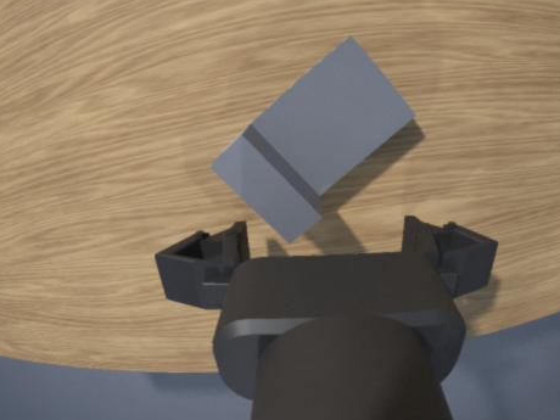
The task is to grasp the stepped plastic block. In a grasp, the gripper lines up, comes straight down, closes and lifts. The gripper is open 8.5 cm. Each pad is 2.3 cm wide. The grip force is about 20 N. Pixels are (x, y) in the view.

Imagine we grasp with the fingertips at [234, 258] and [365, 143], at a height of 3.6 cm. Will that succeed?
Yes.
